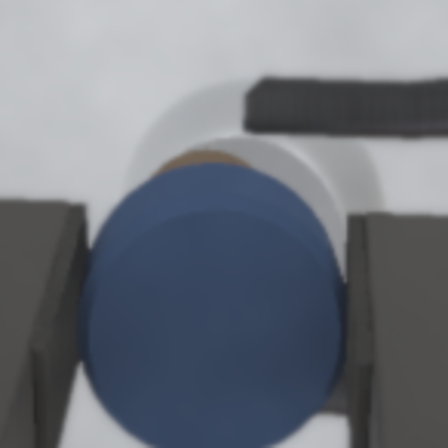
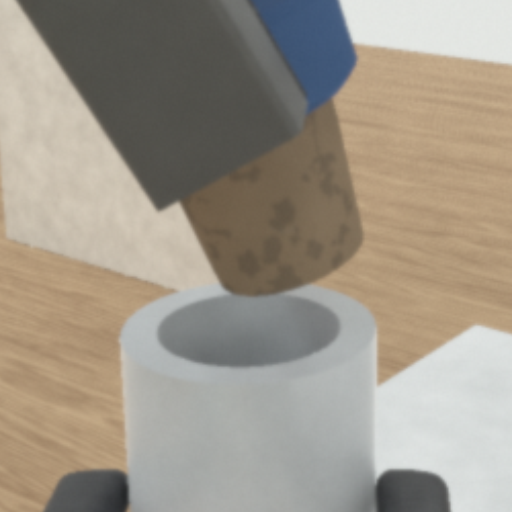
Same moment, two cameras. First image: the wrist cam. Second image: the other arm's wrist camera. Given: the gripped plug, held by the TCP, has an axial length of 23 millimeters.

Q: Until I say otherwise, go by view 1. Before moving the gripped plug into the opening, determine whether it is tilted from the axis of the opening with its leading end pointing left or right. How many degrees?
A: left, 6°

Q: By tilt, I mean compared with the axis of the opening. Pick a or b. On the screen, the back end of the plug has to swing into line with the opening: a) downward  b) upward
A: b

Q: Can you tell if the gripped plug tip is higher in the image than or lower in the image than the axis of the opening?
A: higher

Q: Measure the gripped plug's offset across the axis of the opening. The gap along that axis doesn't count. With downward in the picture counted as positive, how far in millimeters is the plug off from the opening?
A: -4 mm

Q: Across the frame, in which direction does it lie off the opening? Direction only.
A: left
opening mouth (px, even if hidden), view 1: (235,252)
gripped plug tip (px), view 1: (205,218)
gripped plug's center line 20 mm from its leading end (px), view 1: (213,314)
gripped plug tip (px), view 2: (291,255)
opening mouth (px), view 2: (249,327)
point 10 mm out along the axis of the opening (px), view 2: (246,217)
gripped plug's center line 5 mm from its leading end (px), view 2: (273,205)
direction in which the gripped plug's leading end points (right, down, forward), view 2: [0.28, 0.89, 0.35]
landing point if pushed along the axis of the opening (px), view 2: (292,315)
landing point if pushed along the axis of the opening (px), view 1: (209,213)

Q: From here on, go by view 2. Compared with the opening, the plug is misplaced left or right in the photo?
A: Right

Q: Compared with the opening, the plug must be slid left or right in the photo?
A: Left
